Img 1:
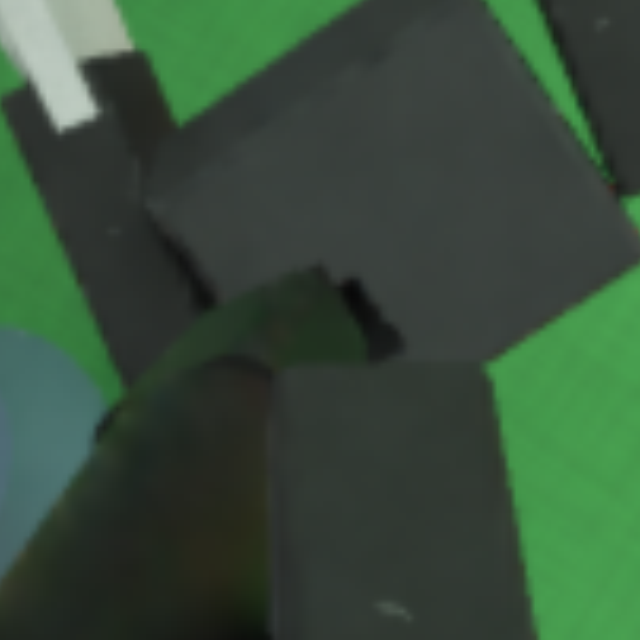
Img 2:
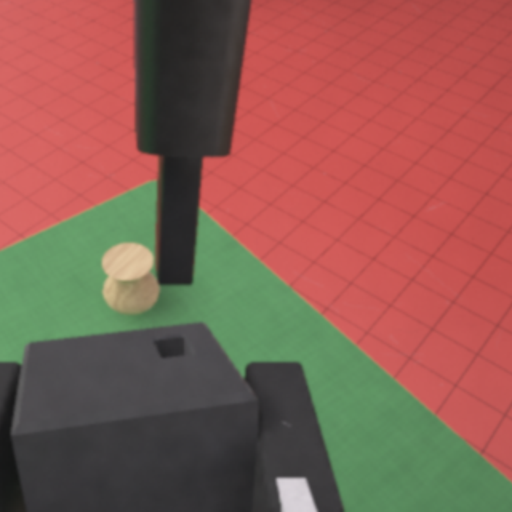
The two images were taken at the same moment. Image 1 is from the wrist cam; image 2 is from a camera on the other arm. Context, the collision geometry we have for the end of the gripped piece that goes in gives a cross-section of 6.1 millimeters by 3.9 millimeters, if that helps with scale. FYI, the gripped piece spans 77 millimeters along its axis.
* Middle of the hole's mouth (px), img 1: (354, 329)
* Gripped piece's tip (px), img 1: (319, 318)
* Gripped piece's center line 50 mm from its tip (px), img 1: (164, 608)
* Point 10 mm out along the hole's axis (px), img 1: (364, 385)
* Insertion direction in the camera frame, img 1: [-0.02, -0.35, 0.94]
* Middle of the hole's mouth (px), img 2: (172, 345)
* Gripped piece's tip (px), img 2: (173, 273)
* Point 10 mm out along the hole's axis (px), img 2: (168, 270)
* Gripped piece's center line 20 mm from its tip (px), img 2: (184, 71)
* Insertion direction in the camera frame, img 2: [0.05, 0.91, 0.42]
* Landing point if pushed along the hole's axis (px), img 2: (177, 365)
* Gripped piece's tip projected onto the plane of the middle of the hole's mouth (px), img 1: (311, 259)
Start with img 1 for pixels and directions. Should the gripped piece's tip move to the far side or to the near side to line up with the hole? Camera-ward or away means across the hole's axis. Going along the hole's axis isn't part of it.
Far side
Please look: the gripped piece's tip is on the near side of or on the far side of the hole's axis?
Near side
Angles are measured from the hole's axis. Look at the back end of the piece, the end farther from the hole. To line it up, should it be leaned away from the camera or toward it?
Away
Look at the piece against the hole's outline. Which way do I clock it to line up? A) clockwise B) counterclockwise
B
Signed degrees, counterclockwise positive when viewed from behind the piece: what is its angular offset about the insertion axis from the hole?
-6
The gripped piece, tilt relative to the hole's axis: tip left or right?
Right
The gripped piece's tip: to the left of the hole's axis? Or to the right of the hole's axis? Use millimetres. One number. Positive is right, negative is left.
-2
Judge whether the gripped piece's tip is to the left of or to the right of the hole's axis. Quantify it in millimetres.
Left, 2 mm
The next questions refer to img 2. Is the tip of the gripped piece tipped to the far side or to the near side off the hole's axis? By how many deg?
Far side, 10°
